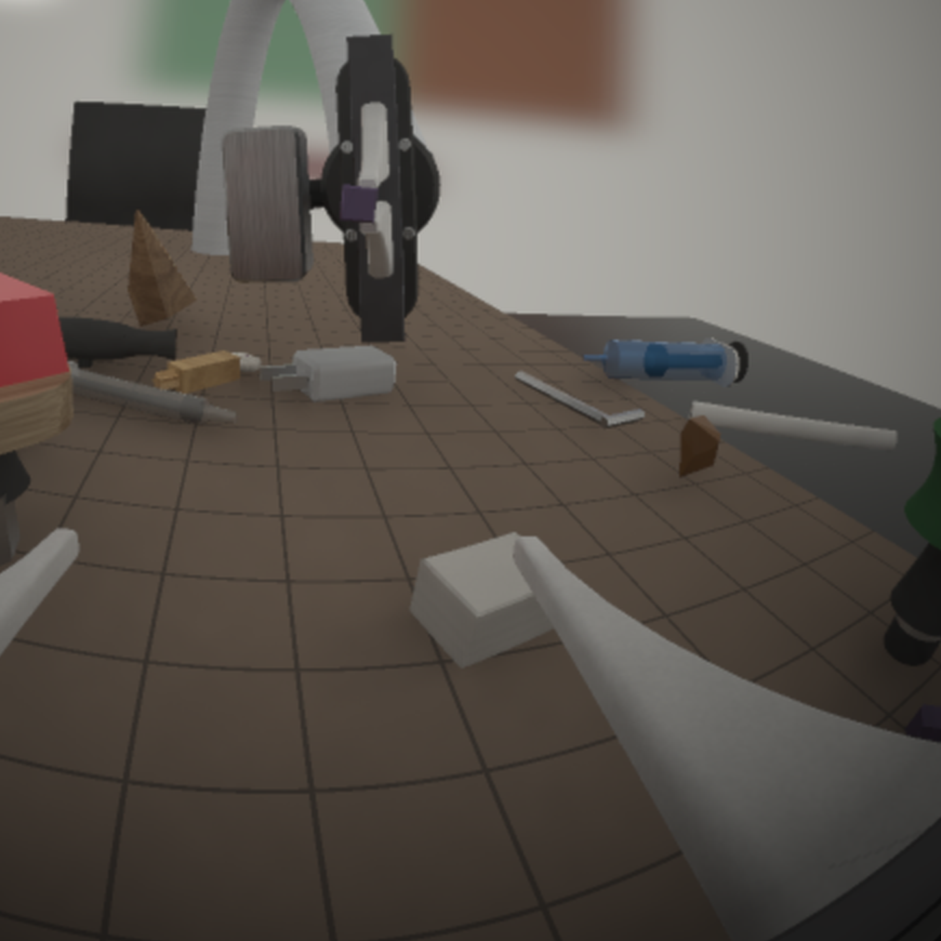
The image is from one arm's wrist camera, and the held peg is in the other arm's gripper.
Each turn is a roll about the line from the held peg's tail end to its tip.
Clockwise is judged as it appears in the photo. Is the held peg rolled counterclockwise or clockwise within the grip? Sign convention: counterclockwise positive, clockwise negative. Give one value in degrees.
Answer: -8.8
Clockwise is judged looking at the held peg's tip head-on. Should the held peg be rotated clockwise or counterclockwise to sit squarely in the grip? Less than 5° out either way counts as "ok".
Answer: counterclockwise
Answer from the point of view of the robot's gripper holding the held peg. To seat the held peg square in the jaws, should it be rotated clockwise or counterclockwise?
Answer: clockwise
